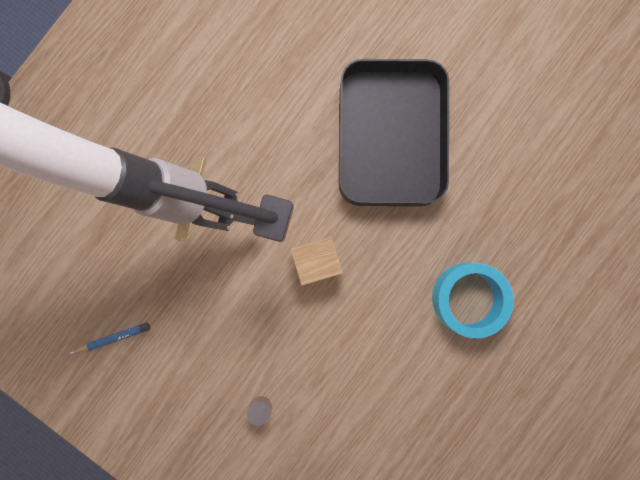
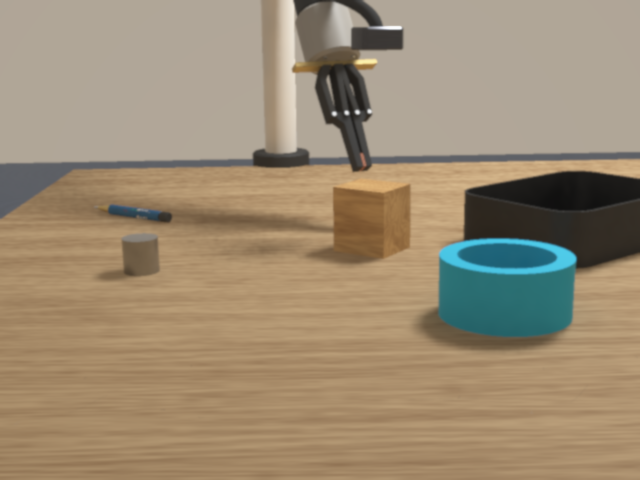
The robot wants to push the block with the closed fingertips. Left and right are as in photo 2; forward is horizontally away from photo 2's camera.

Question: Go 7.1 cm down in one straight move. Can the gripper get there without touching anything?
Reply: No
